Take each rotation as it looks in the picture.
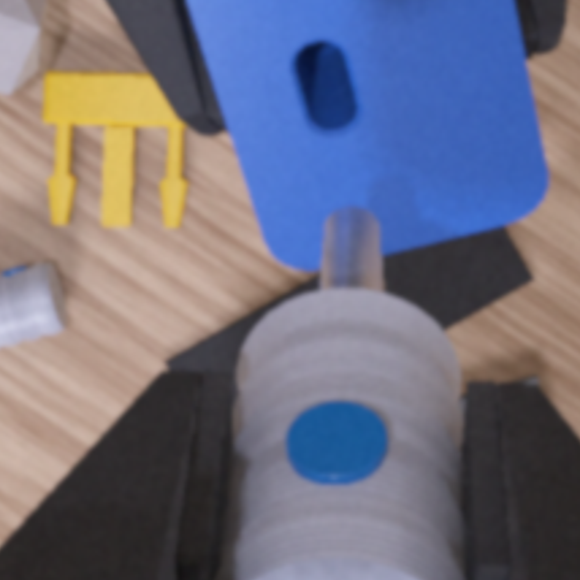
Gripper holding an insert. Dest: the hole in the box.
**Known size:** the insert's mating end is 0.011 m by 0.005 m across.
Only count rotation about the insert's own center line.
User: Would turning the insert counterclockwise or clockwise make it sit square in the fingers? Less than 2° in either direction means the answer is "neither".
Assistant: Clockwise
